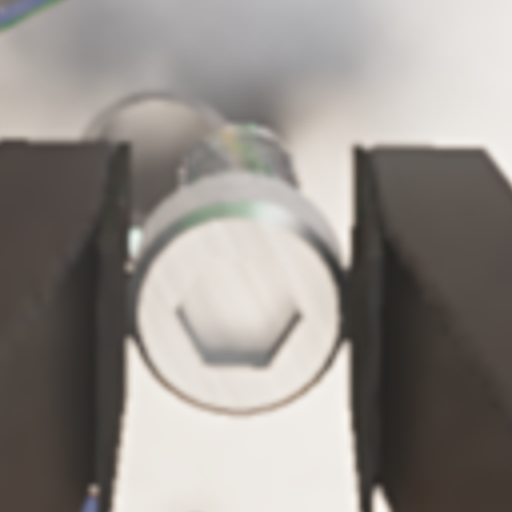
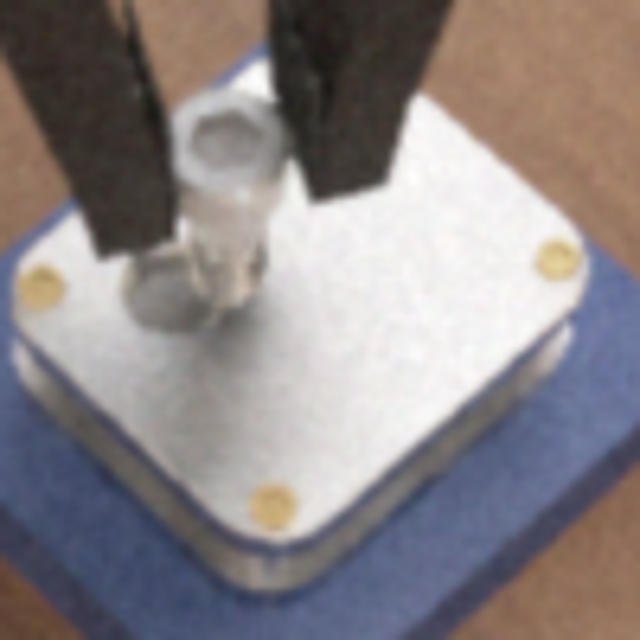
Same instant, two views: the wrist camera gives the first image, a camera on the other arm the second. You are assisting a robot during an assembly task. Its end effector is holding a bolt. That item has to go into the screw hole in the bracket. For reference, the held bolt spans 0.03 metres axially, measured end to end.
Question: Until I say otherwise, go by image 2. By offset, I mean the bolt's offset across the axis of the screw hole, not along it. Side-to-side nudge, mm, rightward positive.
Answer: -6.4 mm
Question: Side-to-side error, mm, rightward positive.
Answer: 6.4 mm
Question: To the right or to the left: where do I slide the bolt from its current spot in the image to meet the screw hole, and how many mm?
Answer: To the left, 6.4 mm
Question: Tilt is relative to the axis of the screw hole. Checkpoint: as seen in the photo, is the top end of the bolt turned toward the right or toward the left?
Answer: left
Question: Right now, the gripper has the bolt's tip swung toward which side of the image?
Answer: Right
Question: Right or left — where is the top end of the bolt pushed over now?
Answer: It is pushed over to the left.
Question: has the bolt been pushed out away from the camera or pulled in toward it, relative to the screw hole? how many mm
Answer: pushed out away from the camera, 1.8 mm
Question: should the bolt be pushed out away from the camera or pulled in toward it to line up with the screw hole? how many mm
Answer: pulled in toward the camera, 1.8 mm
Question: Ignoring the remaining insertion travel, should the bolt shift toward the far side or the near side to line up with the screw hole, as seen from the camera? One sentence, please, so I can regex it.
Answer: It should shift toward the near side.
